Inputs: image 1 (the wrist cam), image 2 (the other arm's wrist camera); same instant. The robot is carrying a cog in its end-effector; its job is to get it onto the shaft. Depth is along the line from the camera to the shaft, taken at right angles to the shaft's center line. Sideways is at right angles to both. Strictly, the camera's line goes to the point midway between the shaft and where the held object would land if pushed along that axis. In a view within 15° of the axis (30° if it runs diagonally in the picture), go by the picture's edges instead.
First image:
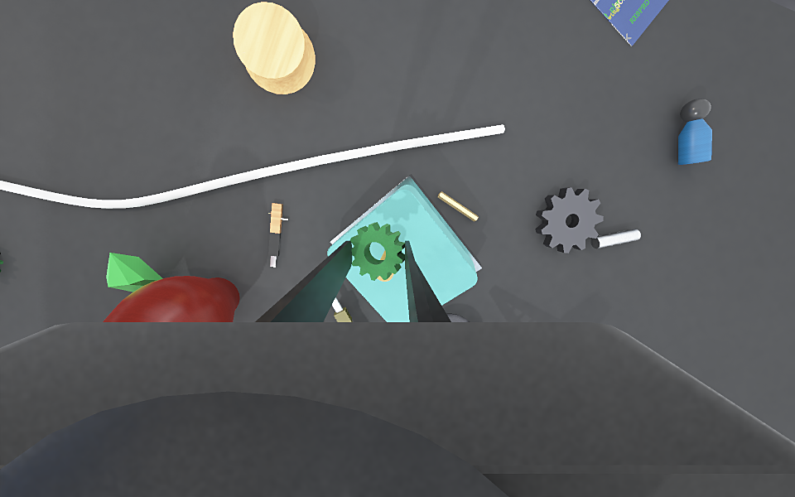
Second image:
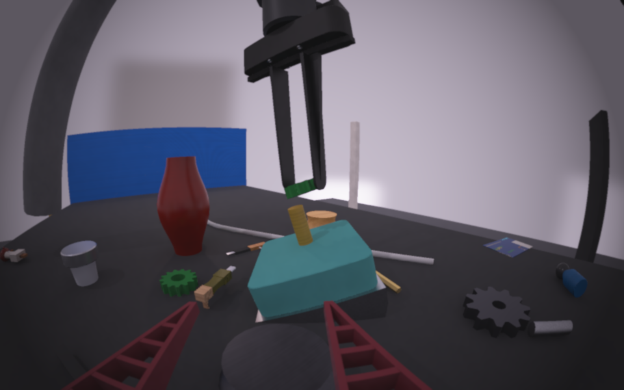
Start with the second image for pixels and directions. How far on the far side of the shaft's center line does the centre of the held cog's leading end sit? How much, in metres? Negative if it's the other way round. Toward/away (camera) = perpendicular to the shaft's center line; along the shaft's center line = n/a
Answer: 0.0148

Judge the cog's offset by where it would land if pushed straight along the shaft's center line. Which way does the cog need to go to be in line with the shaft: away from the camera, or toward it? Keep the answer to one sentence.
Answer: It needs to go toward the camera.

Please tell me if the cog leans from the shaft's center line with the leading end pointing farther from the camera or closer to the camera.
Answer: closer

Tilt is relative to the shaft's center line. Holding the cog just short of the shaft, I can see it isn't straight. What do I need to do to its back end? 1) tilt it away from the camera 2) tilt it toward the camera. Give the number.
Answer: 2

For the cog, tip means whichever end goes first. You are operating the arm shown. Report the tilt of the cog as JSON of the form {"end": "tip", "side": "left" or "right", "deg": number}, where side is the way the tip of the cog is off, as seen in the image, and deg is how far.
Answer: {"end": "tip", "side": "right", "deg": 2}

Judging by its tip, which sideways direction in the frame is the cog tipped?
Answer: Right

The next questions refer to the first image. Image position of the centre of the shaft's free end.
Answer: (383, 273)

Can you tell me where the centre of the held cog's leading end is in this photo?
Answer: (380, 249)

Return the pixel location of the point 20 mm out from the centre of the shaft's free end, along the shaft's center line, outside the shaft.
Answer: (377, 287)

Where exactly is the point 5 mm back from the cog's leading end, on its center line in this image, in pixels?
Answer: (377, 251)

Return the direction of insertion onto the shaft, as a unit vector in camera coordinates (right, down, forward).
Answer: [0.14, -0.35, 0.93]

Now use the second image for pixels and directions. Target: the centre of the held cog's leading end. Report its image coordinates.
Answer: (305, 192)

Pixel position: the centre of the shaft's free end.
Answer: (295, 207)

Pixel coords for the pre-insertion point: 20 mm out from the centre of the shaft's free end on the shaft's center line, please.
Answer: (287, 183)

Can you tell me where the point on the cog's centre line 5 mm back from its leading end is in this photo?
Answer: (303, 187)

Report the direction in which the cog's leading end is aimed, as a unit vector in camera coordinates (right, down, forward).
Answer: [0.32, 0.95, 0.02]

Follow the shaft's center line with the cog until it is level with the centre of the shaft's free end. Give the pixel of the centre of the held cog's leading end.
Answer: (307, 200)

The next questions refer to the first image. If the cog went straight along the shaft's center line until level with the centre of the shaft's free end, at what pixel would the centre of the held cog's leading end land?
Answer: (382, 245)

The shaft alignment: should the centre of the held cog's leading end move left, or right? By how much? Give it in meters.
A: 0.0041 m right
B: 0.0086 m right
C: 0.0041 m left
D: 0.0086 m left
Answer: B

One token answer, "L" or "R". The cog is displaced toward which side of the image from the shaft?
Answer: L
